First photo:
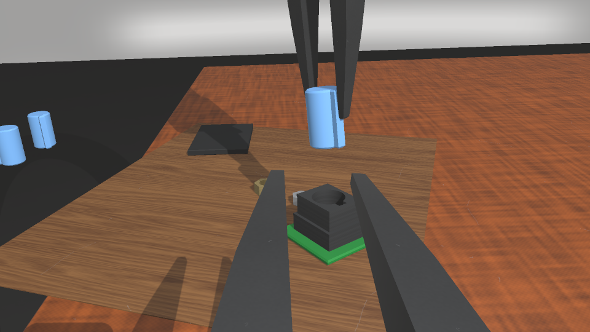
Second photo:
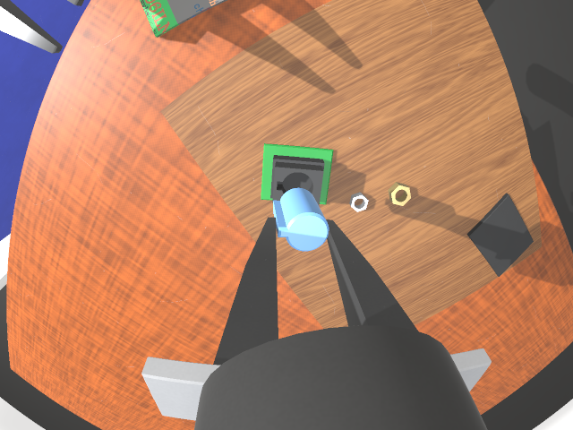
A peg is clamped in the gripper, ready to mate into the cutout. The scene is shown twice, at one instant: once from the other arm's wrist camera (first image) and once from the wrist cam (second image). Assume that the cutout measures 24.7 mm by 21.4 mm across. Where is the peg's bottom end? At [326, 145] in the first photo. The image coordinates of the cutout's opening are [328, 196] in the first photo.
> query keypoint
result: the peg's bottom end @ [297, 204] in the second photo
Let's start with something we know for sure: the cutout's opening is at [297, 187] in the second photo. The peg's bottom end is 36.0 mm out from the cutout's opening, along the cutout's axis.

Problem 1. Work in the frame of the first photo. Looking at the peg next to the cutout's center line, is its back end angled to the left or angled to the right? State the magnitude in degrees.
left, 4.5 degrees
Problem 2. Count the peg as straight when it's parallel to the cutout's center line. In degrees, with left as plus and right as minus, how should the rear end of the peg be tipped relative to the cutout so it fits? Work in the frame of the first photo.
-4.5°
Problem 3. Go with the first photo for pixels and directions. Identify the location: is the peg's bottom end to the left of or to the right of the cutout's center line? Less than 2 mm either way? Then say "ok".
ok
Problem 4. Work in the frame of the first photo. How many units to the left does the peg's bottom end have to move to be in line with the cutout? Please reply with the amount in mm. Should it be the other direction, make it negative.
-0.9
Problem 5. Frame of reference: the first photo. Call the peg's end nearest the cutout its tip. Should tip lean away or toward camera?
away
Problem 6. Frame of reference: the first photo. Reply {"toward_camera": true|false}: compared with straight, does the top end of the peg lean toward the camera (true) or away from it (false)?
{"toward_camera": false}
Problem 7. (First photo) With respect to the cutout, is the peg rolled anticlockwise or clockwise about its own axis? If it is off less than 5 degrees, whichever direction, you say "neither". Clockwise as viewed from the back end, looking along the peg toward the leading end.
neither
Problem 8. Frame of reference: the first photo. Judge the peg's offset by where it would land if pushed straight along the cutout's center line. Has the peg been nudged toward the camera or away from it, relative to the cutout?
Toward it
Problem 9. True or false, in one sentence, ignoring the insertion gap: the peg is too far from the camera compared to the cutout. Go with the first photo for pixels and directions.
False, it is not too far from the camera.
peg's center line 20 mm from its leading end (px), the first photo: [324, 112]
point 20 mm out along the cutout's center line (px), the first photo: [328, 167]
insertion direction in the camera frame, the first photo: [0.03, 0.93, 0.38]
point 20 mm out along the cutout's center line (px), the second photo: [298, 198]
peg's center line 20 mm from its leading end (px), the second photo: [302, 220]
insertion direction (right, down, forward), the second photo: [0.01, -0.42, 0.91]
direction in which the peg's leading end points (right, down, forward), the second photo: [-0.11, -0.42, 0.90]
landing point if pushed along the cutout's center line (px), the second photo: [295, 183]
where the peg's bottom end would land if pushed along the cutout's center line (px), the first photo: [327, 198]
